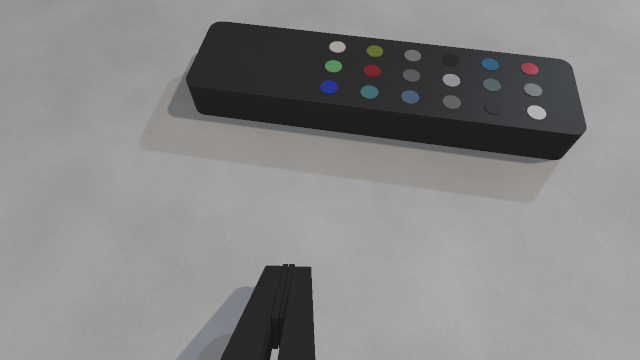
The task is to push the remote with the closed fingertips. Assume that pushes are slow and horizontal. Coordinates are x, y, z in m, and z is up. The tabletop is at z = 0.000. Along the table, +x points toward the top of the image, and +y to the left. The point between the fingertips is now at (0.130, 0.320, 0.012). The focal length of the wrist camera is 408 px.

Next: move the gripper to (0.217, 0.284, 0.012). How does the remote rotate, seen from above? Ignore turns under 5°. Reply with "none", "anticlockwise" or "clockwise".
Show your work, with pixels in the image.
The push goes from (288, 277) to (383, 76).
In the image, it goes mostly up.
The center of mass is at (379, 86). Projected to the push's height, it's at (380, 81).
The push's line passes through the center of mass.
Pushing up, through the center of mass, slides it with almost no turn.
Answer: none

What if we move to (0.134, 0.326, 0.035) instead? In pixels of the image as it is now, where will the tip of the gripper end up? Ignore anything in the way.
(262, 230)

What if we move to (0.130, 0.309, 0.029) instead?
(329, 254)
